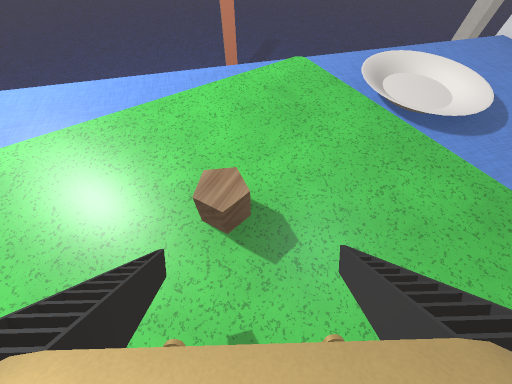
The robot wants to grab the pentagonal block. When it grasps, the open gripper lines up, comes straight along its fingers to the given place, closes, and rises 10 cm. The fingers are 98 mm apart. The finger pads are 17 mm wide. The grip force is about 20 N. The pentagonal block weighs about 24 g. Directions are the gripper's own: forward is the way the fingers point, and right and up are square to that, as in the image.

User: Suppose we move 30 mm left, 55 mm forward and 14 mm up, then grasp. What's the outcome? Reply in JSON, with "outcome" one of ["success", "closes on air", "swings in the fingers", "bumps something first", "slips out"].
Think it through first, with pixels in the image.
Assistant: Open fingertips: (152, 212) and (276, 210)
Their height above the table: 12 mm
Way in: clear.
The fingers overlap it by 26 mm from their tips.
Width at the pads: 40 mm
Once gripped, the pads press on it head-on.
Weight: about 24 g
Center of mass: (223, 199)
The pads can hold that.
Answer: {"outcome": "success"}
